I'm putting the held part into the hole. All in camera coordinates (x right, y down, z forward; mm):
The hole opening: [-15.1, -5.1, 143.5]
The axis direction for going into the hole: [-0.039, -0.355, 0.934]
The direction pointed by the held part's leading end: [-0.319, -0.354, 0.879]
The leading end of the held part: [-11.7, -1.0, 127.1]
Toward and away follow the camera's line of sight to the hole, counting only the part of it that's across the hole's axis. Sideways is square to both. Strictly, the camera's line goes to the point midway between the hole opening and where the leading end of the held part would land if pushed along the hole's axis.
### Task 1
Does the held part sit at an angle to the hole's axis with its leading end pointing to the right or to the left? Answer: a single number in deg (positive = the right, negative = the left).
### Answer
-16.3

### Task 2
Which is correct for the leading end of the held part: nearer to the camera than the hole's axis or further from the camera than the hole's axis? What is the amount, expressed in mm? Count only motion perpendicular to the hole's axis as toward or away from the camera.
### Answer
2 mm nearer

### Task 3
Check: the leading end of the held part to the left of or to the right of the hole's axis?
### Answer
Right
